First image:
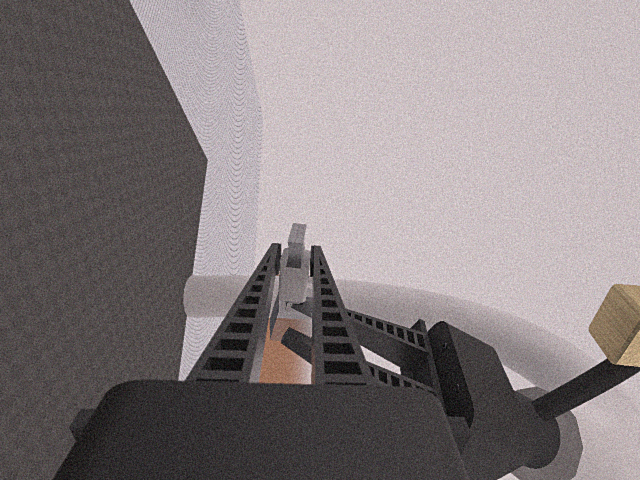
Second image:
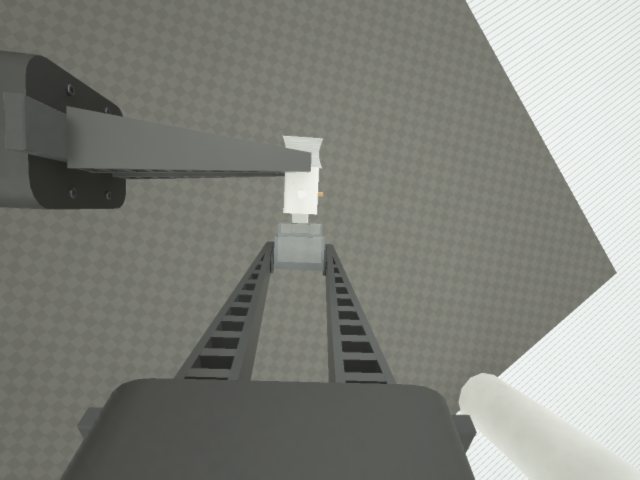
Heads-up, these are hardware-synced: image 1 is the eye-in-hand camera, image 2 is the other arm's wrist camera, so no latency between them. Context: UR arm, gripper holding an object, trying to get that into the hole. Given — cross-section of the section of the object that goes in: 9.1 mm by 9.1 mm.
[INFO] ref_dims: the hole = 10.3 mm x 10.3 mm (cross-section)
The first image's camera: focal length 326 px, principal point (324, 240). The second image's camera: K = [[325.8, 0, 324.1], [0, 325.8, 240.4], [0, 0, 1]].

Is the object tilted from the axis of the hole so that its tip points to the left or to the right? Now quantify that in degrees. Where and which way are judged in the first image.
2° left
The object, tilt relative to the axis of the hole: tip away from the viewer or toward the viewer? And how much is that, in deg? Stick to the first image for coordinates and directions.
0°
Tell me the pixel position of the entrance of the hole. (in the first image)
(295, 298)
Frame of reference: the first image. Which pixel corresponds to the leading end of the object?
(292, 298)
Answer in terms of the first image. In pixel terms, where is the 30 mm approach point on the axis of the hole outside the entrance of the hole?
(296, 258)
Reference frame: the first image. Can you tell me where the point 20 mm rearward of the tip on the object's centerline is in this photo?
(294, 272)
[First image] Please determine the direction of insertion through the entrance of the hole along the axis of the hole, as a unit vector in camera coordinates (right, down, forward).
[-0.07, 0.87, 0.49]
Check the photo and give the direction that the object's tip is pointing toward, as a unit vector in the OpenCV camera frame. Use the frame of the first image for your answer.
[-0.10, 0.86, 0.50]
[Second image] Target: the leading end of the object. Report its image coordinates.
(299, 222)
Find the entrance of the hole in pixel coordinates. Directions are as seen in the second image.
(300, 223)
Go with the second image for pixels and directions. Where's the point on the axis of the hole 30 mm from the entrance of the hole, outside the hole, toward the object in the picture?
(302, 169)
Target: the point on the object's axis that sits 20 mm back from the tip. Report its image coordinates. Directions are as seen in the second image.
(300, 187)
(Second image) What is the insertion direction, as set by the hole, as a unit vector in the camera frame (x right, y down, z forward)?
[-0.04, 1.00, 0.08]
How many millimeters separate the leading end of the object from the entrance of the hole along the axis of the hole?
0.5 mm
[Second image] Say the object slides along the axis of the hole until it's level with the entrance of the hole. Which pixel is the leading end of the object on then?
(299, 223)
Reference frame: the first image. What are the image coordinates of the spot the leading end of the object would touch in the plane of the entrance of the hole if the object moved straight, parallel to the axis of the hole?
(292, 299)
